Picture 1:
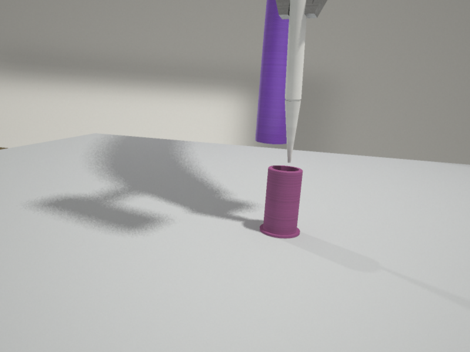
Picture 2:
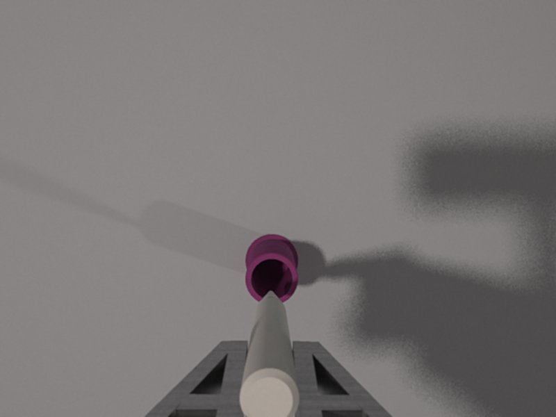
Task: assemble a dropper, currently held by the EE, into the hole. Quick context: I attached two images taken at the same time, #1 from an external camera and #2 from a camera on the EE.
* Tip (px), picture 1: [289, 162]
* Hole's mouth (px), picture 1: [285, 168]
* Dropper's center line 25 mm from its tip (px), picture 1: [291, 119]
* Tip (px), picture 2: [270, 293]
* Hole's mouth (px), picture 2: [271, 279]
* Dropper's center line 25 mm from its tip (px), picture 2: [270, 305]
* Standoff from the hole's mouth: 3 mm
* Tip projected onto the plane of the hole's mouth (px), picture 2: [270, 291]
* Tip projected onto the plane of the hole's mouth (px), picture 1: [288, 167]

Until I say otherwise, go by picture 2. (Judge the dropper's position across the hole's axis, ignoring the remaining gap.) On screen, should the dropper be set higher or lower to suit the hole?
higher

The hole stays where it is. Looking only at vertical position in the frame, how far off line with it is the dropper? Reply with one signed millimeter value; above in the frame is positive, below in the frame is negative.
-4 mm

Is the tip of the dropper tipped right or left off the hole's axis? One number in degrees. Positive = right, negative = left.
0

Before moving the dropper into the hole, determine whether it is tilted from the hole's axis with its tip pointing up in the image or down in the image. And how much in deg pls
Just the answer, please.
6° down

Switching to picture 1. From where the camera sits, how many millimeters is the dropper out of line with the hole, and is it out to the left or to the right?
2 mm, to the right

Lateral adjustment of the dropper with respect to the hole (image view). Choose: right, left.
Left

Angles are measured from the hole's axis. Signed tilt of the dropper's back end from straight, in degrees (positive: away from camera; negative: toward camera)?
-6°

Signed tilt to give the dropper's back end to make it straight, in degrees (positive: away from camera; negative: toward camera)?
+6°
